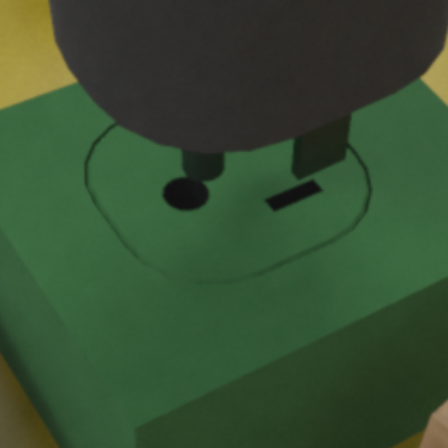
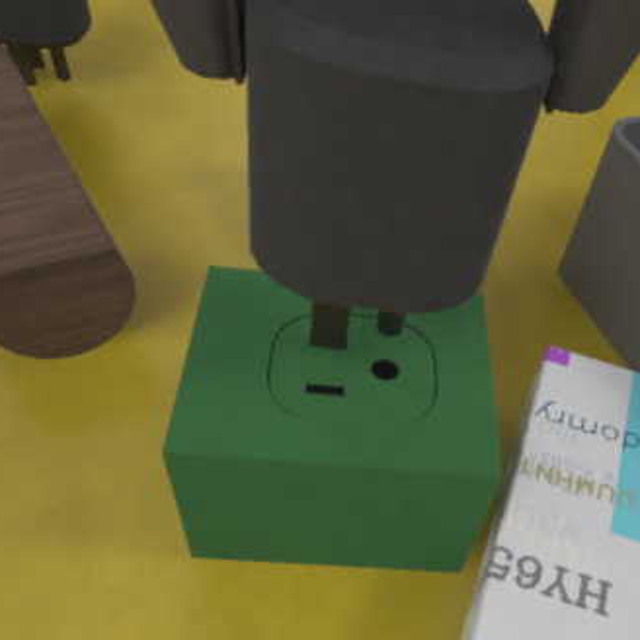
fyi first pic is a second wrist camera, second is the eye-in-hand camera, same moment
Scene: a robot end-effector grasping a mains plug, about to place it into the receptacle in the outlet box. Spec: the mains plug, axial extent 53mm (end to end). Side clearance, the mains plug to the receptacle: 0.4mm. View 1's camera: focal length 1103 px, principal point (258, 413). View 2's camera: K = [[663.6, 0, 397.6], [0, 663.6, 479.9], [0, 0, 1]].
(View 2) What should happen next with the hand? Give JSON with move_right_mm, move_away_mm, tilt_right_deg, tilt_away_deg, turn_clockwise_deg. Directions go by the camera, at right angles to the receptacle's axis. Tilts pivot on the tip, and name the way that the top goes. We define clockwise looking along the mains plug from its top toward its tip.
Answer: {"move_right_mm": 0.2, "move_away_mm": -3.5, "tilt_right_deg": -3, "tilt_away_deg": -1, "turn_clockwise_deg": 0}
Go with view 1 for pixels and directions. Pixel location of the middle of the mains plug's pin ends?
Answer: (248, 149)
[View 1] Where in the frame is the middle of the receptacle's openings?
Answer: (228, 176)
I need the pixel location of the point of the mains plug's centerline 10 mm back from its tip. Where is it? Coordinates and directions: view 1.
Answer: (251, 80)
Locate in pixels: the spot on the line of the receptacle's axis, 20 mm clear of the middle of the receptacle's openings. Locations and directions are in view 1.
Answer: (237, 36)
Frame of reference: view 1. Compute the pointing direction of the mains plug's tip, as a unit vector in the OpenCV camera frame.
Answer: [-0.03, 0.52, 0.86]
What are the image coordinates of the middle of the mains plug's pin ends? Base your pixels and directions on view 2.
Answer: (357, 325)
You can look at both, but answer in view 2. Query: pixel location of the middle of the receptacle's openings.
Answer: (354, 367)
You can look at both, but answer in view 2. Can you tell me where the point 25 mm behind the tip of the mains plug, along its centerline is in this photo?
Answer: (376, 203)
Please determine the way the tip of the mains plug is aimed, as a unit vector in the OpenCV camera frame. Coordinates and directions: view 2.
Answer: [-0.17, 0.57, 0.81]
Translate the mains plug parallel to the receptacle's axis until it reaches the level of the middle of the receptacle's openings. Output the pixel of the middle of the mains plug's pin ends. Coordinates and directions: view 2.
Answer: (354, 354)
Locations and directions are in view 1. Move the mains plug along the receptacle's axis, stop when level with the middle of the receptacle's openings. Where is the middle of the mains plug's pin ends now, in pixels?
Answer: (244, 194)
